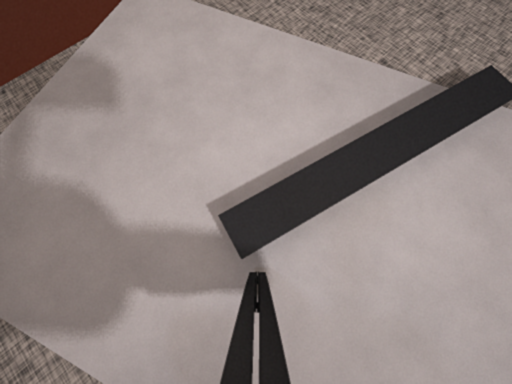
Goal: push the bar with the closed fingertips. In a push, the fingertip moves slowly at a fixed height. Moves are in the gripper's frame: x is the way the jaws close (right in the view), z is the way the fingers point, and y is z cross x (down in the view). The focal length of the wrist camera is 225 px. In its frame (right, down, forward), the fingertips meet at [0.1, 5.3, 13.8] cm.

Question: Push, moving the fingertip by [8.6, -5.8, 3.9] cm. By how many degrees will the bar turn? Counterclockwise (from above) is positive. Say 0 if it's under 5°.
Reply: 0
